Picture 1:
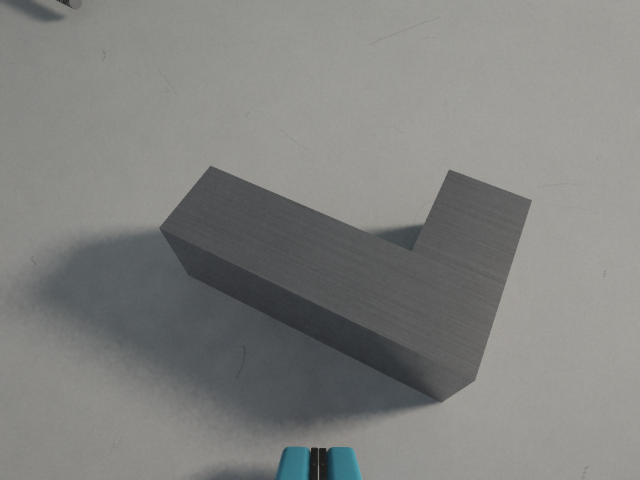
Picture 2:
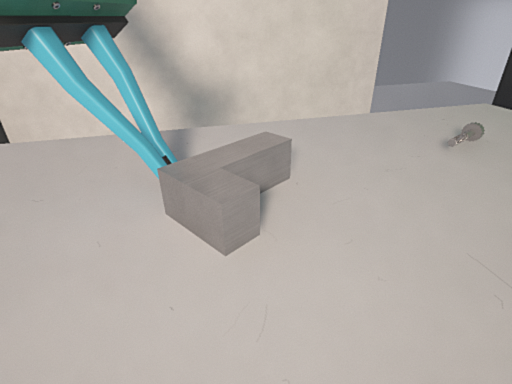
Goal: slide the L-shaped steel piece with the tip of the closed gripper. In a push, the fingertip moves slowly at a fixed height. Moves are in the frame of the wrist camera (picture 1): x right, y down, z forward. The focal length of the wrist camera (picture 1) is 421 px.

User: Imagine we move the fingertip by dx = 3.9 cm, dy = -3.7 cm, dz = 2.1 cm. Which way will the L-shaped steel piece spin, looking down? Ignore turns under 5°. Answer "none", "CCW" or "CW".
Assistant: CCW
